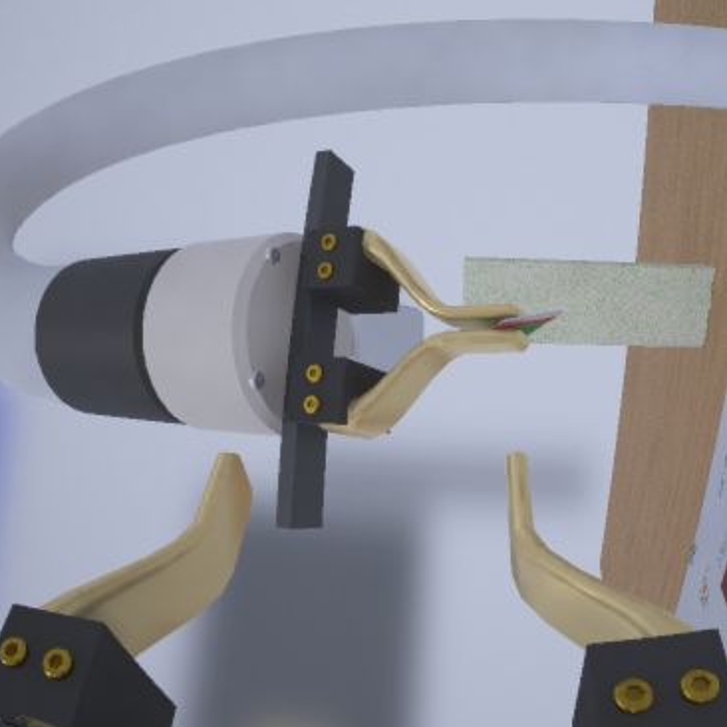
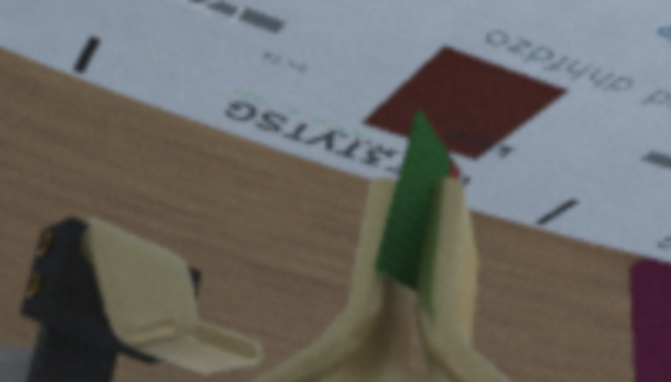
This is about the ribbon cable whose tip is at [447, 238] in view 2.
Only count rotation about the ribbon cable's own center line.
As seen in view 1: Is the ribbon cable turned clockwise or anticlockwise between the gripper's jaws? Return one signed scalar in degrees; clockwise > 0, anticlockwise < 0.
-14.1
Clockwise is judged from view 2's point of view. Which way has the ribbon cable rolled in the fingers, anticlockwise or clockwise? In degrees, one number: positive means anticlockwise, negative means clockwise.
-14.1
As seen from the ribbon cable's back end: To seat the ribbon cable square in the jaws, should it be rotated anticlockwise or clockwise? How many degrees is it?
anticlockwise, 14.1°
